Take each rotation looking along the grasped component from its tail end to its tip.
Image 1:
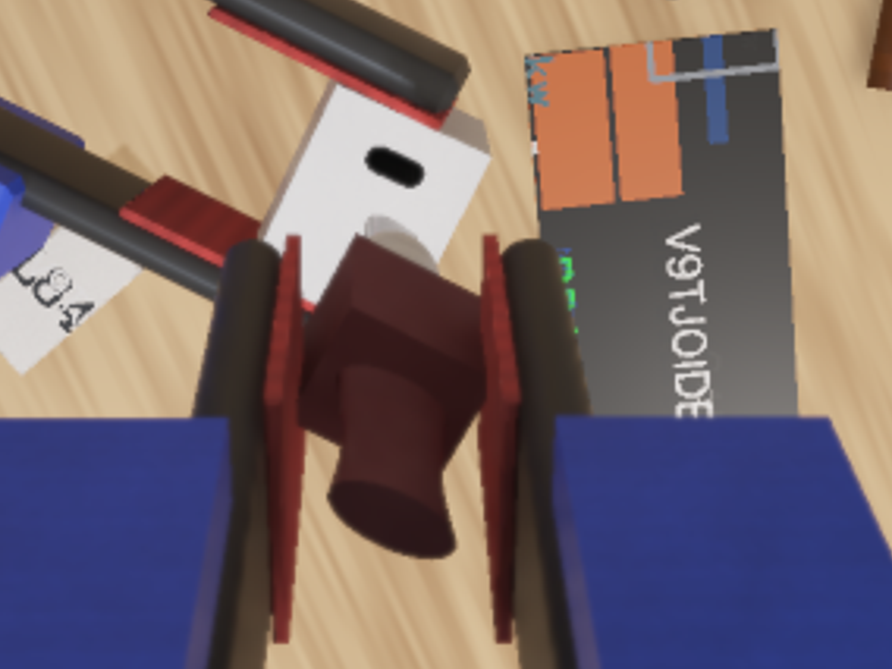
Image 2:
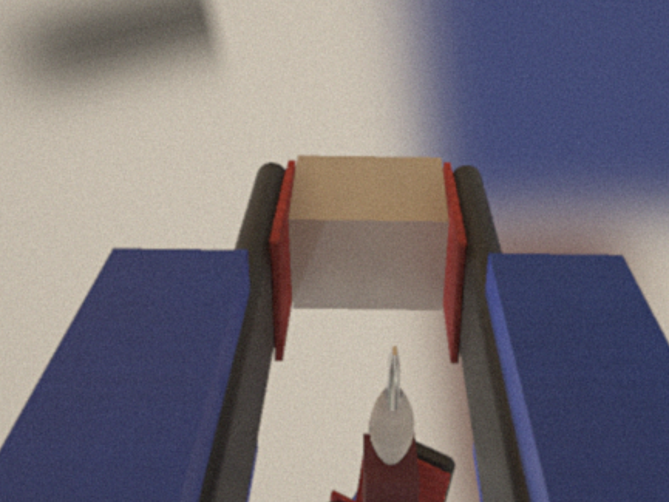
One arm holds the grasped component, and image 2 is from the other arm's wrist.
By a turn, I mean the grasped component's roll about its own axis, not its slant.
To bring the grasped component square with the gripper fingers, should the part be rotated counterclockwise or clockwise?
Counterclockwise
